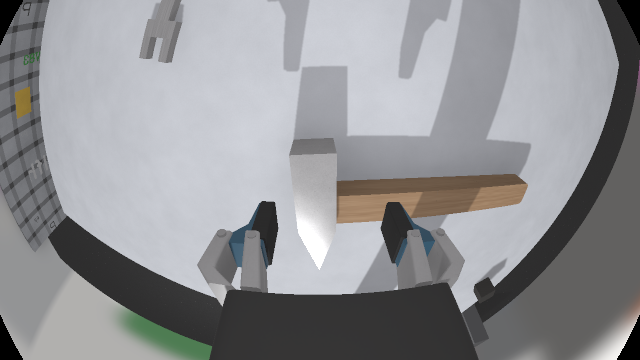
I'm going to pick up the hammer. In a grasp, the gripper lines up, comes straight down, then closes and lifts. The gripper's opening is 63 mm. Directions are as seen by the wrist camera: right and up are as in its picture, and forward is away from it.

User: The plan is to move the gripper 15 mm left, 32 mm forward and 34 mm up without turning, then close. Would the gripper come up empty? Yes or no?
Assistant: No

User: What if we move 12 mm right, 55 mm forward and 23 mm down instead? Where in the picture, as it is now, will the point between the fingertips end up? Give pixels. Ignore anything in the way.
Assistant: (341, 232)

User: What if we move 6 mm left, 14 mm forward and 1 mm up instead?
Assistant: (321, 211)

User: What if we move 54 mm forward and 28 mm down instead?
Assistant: (327, 237)

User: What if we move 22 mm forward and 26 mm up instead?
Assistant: (329, 173)

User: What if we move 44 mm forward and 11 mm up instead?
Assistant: (328, 193)

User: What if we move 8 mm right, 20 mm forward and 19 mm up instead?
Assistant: (341, 183)

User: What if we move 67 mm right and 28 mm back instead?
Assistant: (460, 220)
